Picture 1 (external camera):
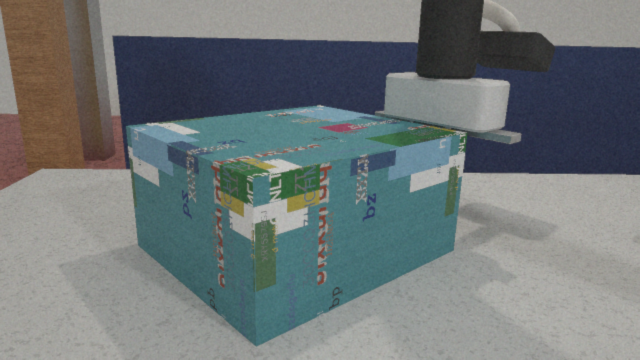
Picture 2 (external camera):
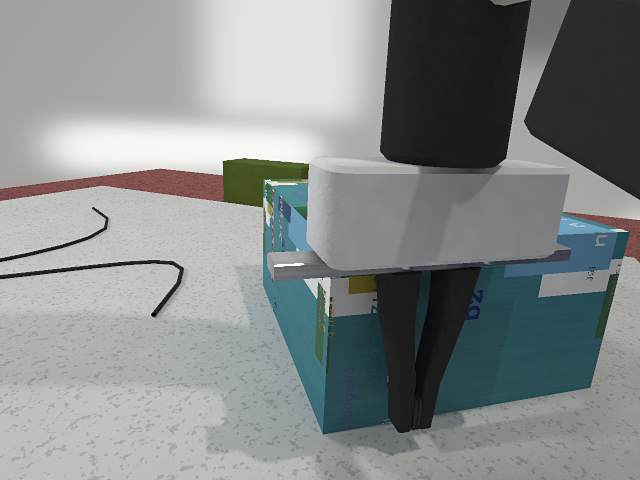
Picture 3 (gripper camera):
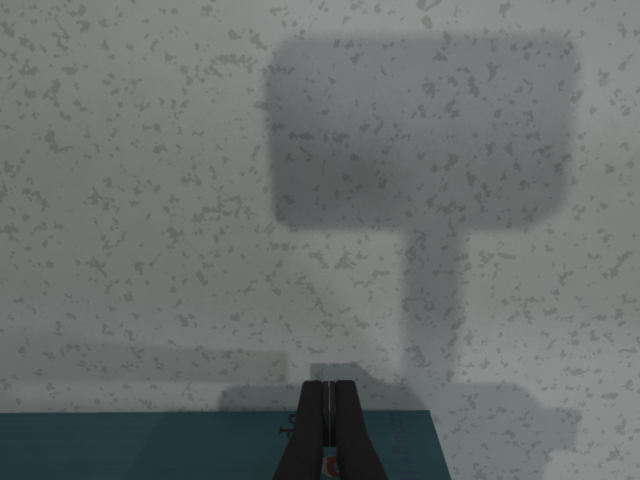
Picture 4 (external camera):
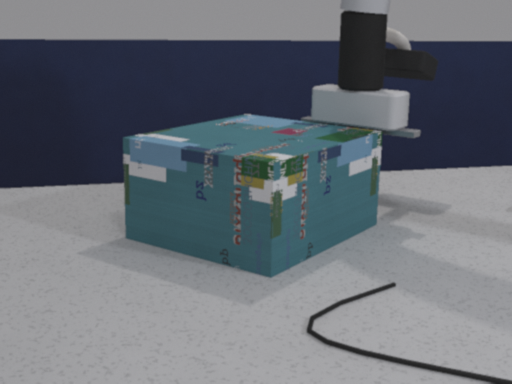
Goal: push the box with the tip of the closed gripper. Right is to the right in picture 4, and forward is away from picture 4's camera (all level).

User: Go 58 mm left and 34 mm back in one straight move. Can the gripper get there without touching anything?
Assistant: No.
